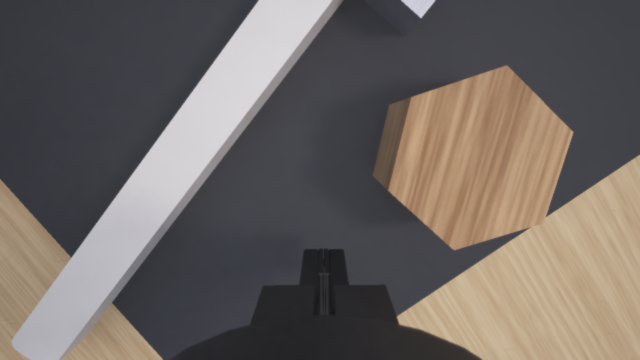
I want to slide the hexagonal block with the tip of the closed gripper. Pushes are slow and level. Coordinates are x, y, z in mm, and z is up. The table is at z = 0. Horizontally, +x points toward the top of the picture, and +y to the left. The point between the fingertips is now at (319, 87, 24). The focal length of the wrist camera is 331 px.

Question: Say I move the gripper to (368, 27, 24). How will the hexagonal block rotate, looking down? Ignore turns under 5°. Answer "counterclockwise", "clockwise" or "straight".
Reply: straight

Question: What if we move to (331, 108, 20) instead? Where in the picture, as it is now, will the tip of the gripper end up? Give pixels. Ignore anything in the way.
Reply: (279, 239)

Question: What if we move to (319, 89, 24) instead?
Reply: (318, 268)
